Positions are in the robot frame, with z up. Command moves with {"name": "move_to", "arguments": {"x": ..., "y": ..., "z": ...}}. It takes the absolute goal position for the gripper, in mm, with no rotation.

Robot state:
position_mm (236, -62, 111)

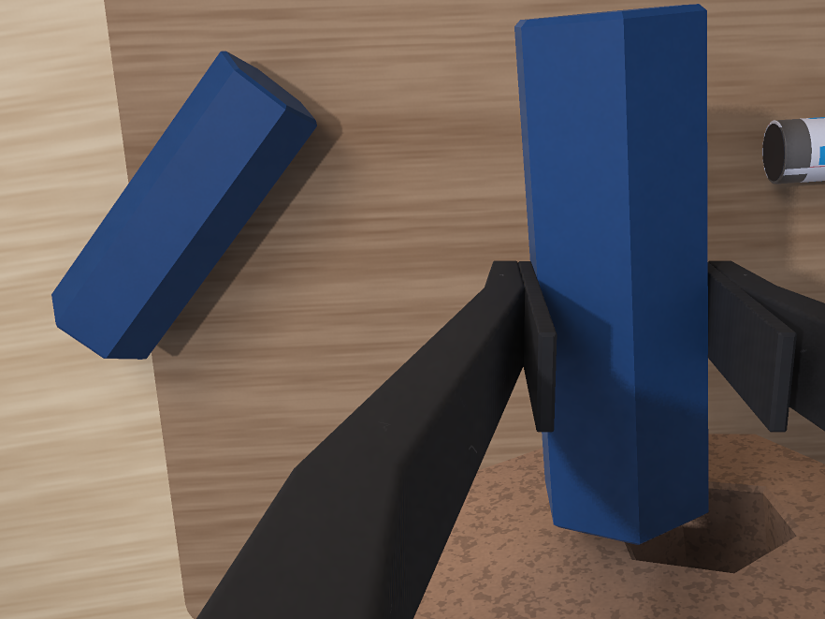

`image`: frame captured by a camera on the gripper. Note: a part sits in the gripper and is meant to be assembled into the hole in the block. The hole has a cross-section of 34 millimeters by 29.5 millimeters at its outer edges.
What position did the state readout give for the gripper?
(236, -62, 111)
